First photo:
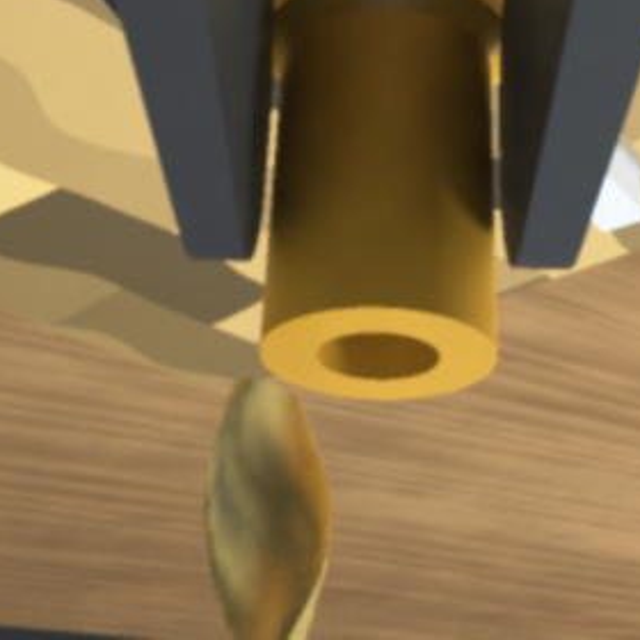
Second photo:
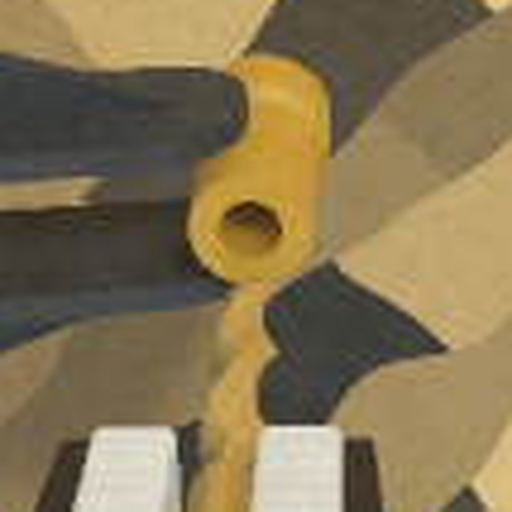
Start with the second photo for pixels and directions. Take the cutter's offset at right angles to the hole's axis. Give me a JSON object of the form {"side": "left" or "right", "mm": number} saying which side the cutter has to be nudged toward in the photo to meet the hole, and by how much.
{"side": "left", "mm": 0.9}

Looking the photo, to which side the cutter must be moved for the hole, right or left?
Left

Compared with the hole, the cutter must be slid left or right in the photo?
Left

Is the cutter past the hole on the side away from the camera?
Yes

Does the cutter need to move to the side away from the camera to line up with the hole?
No

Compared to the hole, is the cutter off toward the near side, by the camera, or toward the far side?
Toward the far side, 6.3 mm.

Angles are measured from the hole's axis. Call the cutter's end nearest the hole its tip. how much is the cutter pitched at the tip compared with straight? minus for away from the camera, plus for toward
-4°

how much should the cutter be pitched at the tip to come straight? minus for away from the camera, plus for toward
+4°
